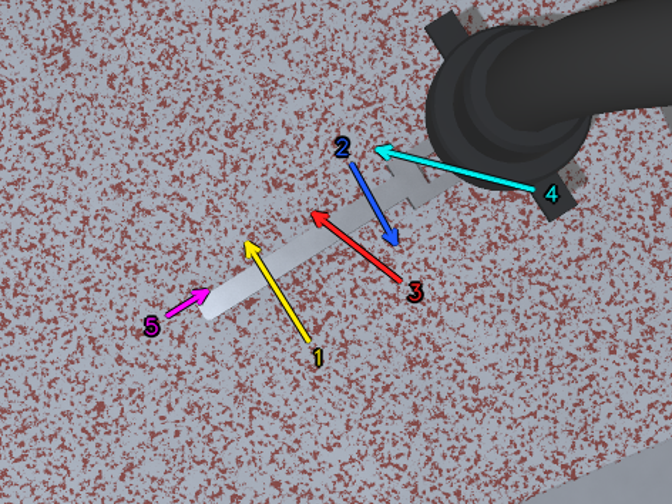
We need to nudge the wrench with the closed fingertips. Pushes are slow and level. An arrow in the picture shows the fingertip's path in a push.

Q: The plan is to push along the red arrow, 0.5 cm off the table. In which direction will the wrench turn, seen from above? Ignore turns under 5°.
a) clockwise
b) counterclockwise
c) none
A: c
